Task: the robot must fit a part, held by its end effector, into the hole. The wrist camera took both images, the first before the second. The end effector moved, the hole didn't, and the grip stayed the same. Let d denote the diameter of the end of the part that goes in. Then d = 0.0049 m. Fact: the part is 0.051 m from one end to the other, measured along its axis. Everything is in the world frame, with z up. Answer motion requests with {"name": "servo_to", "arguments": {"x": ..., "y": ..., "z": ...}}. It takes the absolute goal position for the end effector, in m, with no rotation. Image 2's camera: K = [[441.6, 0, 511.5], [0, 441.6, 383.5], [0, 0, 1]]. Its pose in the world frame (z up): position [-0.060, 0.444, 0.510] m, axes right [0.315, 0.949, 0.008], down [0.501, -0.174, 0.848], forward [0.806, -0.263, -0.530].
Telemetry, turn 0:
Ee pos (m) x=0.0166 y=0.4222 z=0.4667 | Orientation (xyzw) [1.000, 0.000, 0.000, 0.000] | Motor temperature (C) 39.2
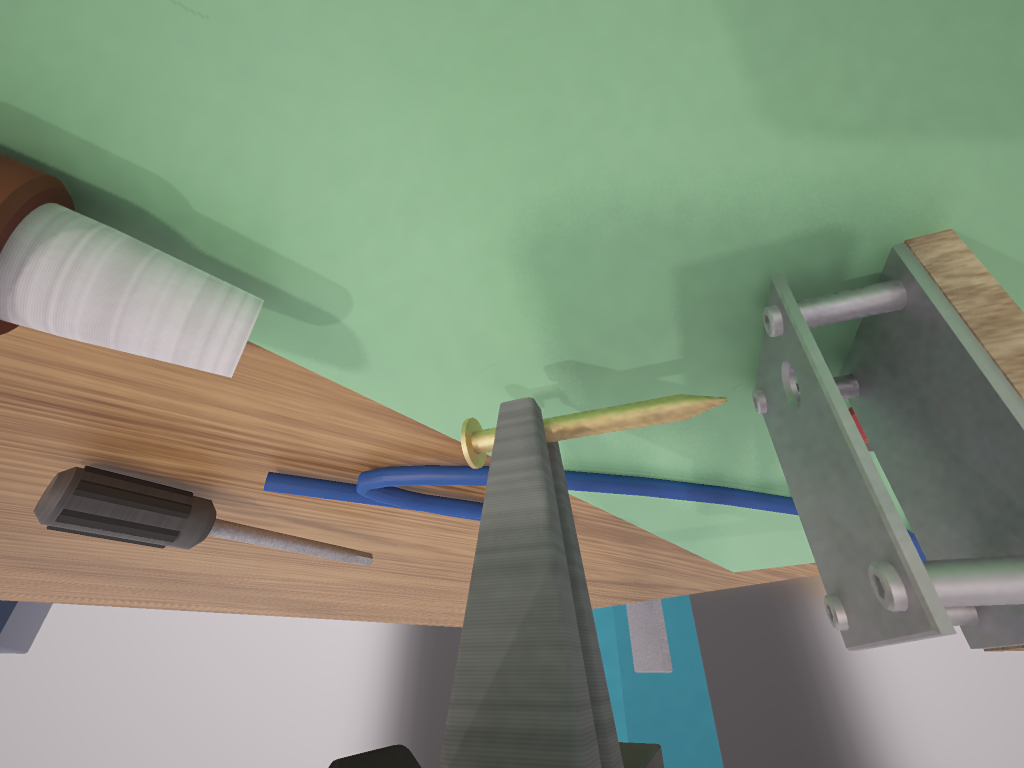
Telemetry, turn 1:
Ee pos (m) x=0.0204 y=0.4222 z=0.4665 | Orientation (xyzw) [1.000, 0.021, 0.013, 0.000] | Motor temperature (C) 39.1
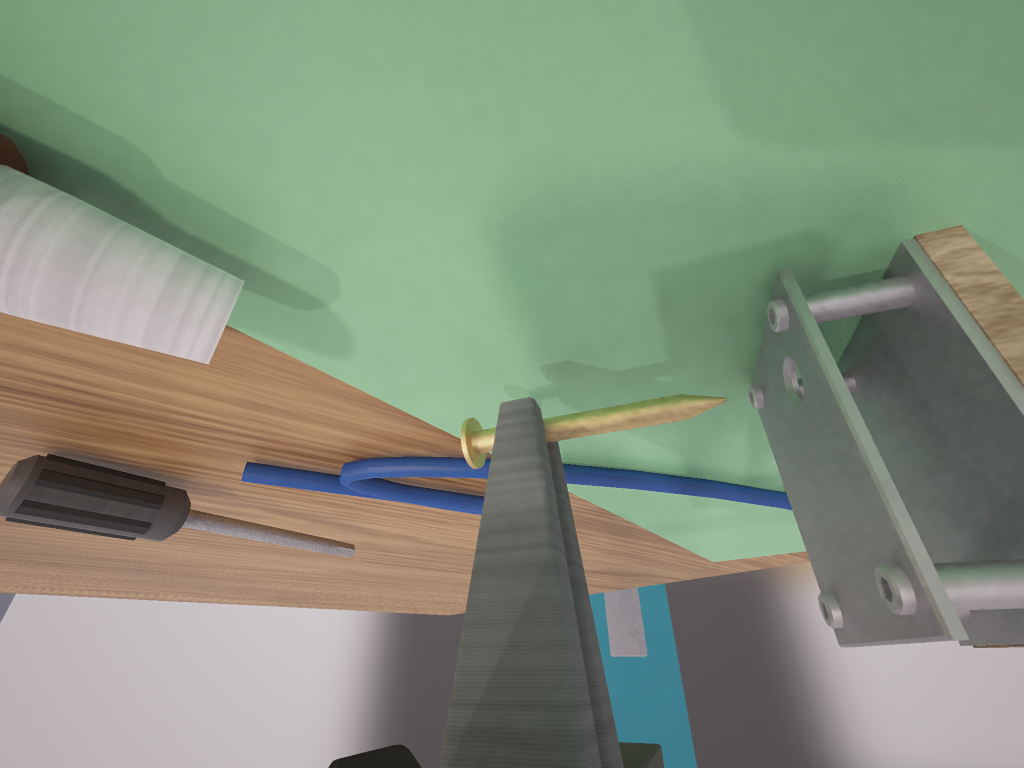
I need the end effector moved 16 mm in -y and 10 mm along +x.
{"name": "servo_to", "arguments": {"x": 0.0304, "y": 0.4062, "z": 0.4665}}
